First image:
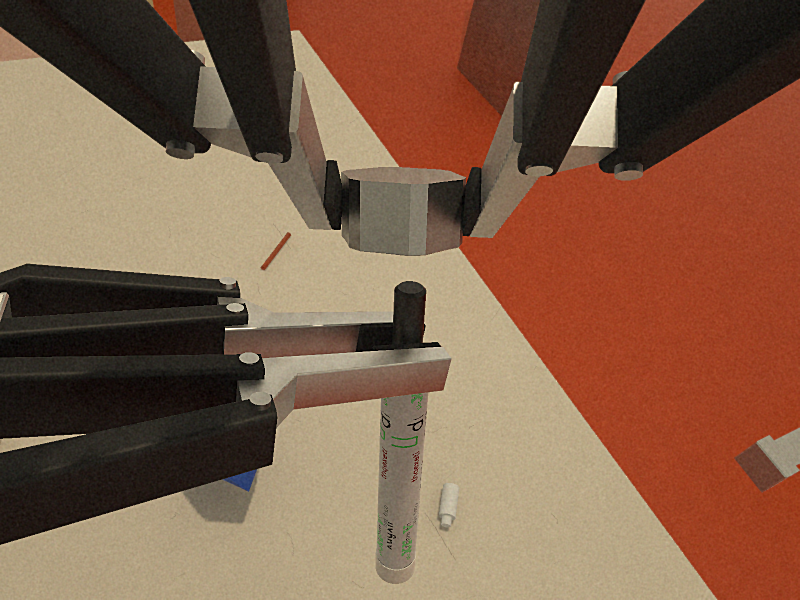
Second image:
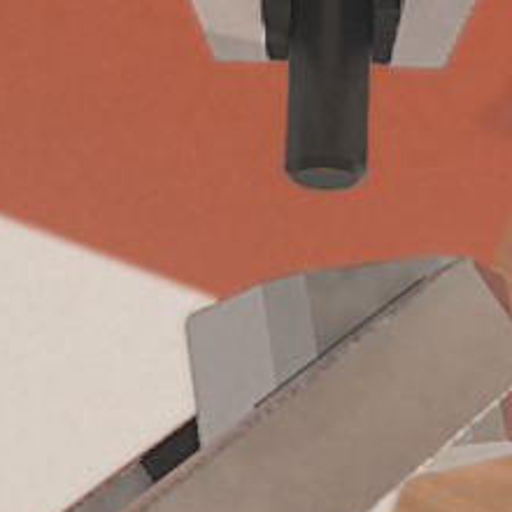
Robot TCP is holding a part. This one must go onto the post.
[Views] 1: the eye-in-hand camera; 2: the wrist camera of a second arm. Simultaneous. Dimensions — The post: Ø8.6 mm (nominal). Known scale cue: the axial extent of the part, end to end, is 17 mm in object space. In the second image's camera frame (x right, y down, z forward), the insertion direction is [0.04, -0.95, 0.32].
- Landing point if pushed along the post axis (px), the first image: [399, 284]
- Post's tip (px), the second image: [325, 179]
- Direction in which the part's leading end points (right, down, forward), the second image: [-0.16, -0.95, 0.25]
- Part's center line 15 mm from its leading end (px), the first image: [402, 181]
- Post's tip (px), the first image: [410, 287]
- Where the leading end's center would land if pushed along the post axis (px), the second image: [348, 172]

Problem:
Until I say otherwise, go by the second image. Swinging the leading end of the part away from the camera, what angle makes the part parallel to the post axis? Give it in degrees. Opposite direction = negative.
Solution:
4

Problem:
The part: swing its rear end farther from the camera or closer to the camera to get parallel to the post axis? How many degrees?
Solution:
Closer, 4 degrees
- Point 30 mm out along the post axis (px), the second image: [314, 479]
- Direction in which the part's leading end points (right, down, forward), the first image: [-0.02, 0.95, 0.32]
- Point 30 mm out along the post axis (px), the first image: [416, 178]
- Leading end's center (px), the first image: [401, 240]
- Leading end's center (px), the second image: [344, 298]
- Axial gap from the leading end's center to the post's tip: 12.9 mm
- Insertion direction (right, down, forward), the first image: [-0.04, 0.86, 0.50]

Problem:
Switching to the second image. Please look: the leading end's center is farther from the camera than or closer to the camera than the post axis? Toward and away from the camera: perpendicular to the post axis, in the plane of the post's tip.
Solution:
Closer

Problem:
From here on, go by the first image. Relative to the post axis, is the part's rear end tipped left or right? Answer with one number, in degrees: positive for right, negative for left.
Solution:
-1

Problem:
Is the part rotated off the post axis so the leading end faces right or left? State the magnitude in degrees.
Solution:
Right, 1 degree
